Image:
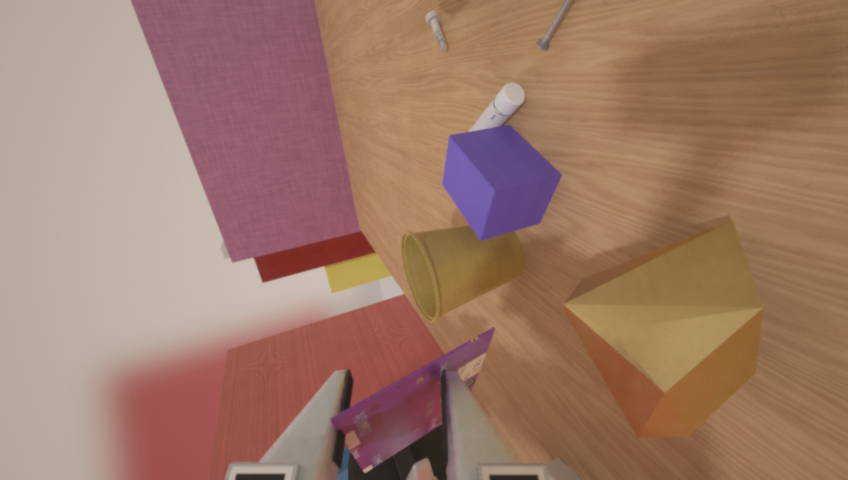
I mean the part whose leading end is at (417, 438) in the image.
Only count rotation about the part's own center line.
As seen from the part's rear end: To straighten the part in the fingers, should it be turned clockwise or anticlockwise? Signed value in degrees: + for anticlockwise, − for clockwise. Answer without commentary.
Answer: -30

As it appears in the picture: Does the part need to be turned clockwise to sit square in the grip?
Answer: Yes

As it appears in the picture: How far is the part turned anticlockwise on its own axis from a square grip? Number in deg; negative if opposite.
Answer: 30

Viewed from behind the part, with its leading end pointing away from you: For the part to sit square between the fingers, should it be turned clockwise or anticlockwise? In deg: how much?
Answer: Clockwise, 30 degrees
